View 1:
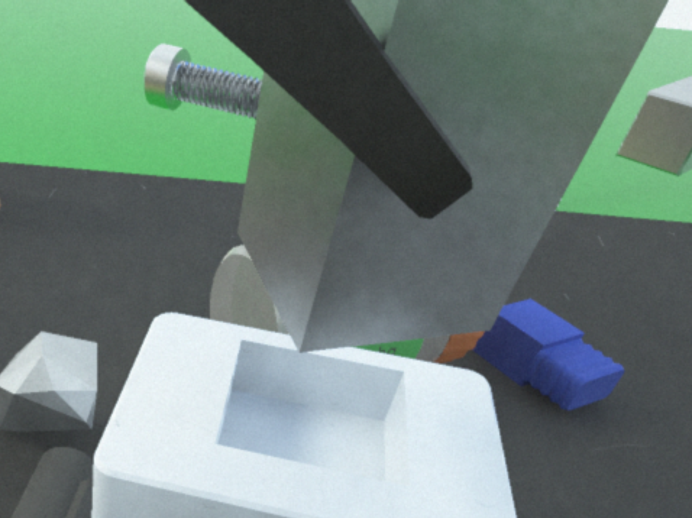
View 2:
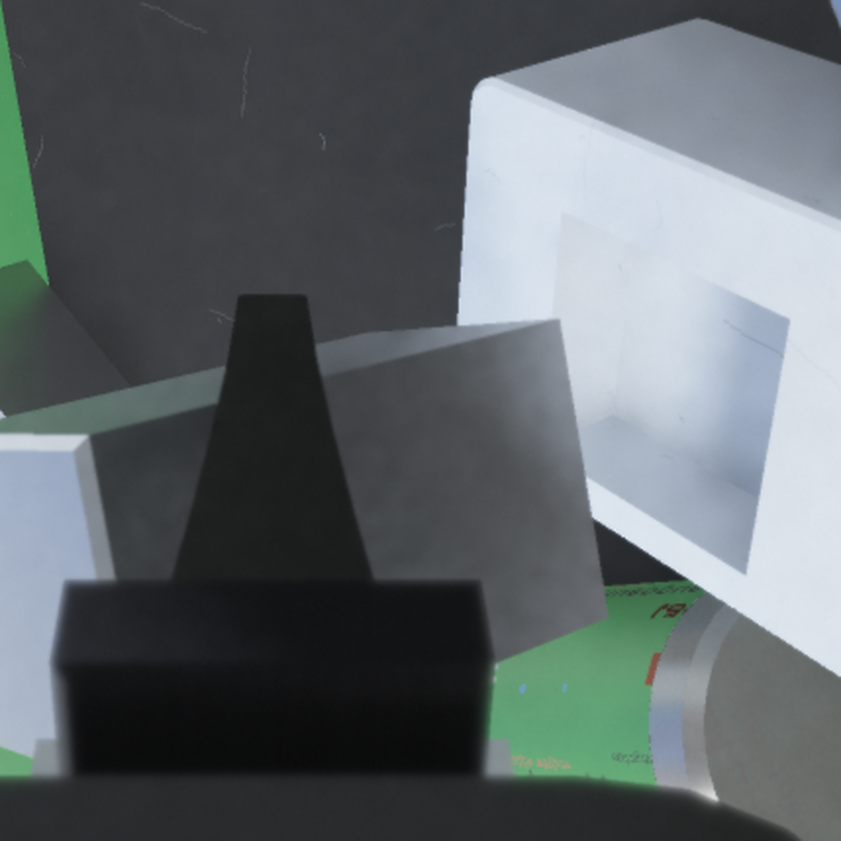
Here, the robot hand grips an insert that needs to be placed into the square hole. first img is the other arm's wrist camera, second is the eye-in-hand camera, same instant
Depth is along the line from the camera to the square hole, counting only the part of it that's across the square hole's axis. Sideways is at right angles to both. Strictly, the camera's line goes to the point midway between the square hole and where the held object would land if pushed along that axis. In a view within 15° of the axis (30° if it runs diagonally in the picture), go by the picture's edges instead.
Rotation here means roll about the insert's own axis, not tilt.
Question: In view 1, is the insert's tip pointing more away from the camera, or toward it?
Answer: away
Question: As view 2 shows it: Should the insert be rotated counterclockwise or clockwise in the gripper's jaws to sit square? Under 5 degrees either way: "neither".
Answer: clockwise
